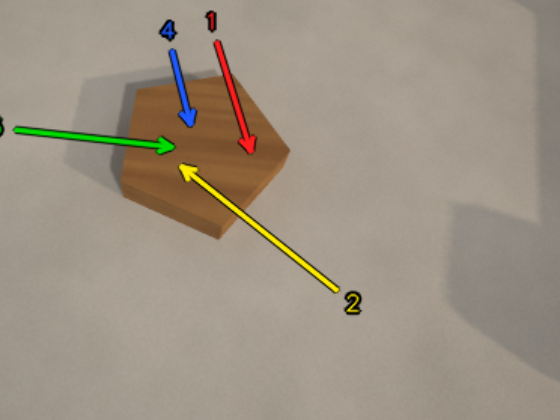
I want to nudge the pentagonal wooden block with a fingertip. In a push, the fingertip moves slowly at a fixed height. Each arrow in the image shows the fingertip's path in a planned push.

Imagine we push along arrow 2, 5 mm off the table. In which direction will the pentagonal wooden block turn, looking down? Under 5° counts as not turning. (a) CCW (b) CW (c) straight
b
